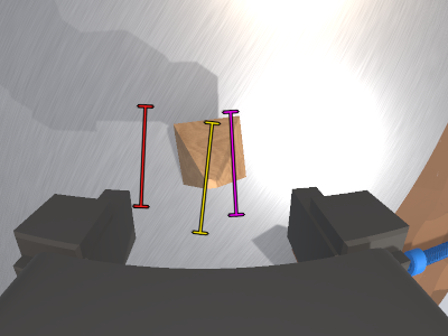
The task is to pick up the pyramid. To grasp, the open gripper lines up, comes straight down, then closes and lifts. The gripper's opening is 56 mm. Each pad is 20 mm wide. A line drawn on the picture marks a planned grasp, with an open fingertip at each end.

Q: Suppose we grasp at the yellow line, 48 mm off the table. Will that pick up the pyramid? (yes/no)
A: no
